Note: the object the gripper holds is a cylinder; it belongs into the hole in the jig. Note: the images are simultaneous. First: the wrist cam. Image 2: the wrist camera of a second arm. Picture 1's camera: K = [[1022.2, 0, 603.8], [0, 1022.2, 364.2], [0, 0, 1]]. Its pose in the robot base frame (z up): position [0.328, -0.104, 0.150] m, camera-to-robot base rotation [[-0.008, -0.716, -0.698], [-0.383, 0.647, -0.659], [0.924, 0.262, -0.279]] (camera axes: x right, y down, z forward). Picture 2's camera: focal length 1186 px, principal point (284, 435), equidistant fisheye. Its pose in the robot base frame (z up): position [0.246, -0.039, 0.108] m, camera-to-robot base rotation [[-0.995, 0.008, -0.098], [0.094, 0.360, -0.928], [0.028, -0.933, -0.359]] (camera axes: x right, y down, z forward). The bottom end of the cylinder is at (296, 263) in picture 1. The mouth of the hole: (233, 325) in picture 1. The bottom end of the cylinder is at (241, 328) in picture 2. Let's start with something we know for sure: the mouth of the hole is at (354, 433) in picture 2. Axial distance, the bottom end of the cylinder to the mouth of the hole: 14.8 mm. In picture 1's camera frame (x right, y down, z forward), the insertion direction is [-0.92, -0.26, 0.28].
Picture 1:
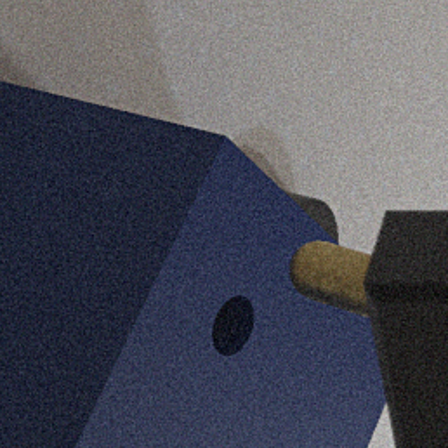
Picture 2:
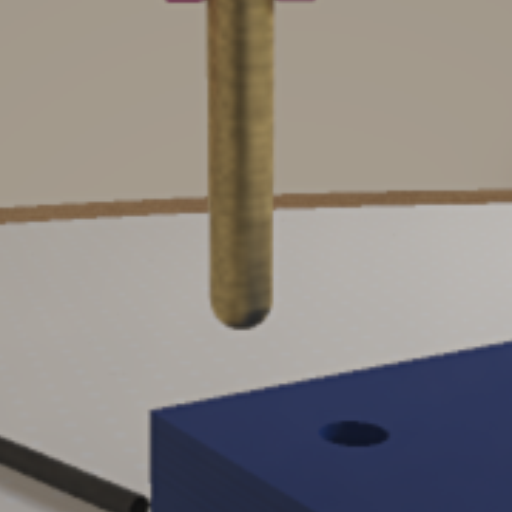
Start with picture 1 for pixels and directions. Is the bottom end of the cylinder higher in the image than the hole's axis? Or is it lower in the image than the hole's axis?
Higher
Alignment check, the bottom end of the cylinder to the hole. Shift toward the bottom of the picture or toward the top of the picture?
Down
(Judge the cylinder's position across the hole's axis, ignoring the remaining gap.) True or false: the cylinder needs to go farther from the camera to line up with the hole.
True
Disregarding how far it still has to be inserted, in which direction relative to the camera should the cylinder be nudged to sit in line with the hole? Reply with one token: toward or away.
away
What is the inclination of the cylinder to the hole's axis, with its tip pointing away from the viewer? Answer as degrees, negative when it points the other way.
3
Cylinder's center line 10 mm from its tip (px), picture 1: (353, 281)
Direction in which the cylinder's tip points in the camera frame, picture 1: [-0.90, -0.28, 0.33]
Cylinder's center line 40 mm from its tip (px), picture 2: (240, 29)
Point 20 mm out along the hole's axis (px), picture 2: (361, 294)
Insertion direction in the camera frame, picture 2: [-0.03, 0.93, 0.36]
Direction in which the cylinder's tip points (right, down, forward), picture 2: [-0.01, 0.91, 0.41]
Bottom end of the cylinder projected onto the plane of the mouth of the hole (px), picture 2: (240, 430)
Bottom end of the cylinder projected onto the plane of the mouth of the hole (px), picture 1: (212, 240)
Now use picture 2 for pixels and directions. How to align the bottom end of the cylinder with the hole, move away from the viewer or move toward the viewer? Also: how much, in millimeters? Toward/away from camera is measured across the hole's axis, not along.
Away, 0.4 mm
